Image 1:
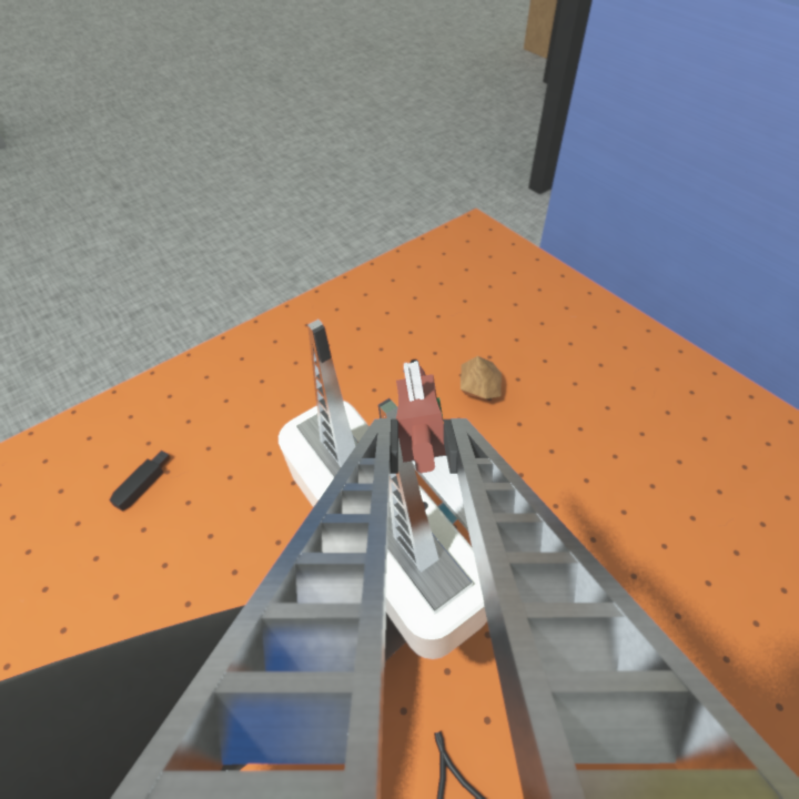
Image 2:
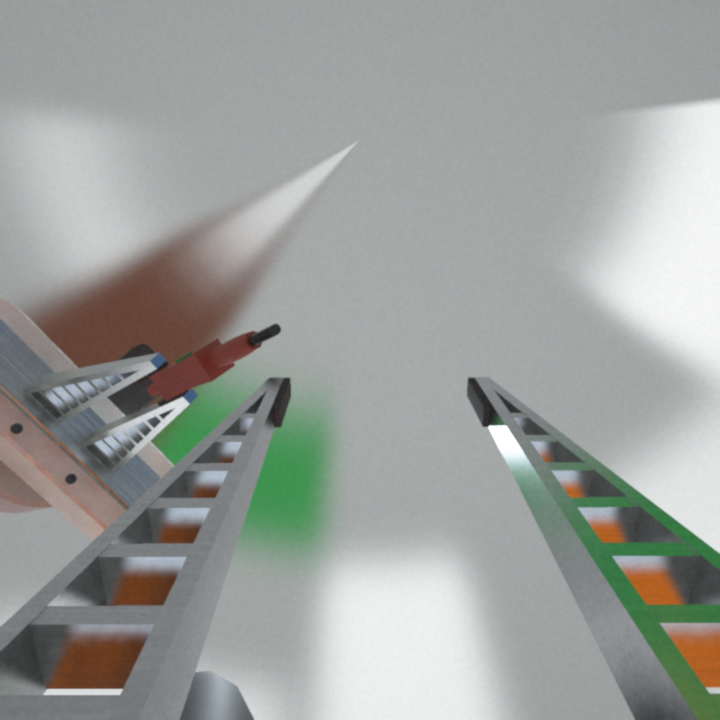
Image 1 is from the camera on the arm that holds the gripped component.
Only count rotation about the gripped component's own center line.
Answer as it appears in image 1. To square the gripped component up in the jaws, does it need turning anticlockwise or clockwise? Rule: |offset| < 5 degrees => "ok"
clockwise

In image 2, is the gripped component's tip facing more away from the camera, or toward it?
toward

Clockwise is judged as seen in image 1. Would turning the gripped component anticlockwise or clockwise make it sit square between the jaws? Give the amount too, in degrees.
clockwise, 10 degrees

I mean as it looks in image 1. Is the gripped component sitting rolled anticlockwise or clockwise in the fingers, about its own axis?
anticlockwise
